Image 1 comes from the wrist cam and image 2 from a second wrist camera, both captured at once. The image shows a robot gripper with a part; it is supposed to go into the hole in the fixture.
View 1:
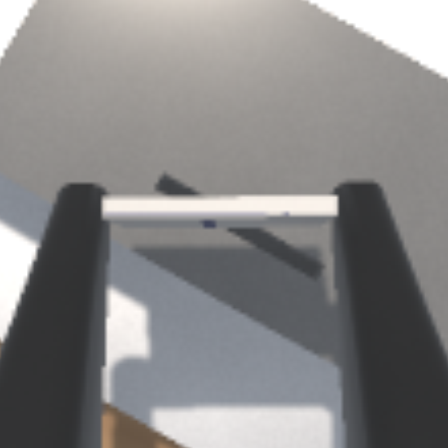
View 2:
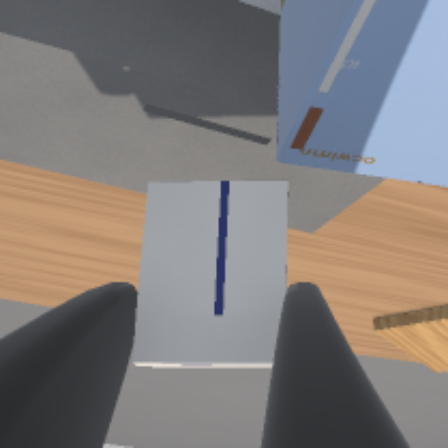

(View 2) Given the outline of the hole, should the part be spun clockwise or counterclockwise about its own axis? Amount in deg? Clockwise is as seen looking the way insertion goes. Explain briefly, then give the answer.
Across its leading end, its midline runs from (149, 184) to (288, 182)
Matched to the hole, that would run from (152, 166) to (280, 198)
So it's rolled about 30° counterclockwise
=> clockwise, 30°
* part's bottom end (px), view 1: (221, 218)
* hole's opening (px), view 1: (240, 226)
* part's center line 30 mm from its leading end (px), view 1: (220, 207)
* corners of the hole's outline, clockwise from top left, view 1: (163, 172), (326, 264), (317, 280), (154, 188)
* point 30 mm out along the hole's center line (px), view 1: (242, 218)
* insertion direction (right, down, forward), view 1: [-0.01, 0.19, 0.98]
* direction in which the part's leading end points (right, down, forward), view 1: [-0.01, 0.19, 0.98]
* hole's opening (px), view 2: (208, 125)
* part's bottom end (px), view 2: (218, 183)
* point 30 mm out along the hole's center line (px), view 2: (197, 284)
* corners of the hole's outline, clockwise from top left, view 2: (146, 103), (272, 139), (266, 145), (141, 110)
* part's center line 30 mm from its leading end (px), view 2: (209, 353)
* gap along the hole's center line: 11.4 mm
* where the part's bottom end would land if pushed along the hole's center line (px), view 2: (221, 126)
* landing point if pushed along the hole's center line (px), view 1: (222, 222)
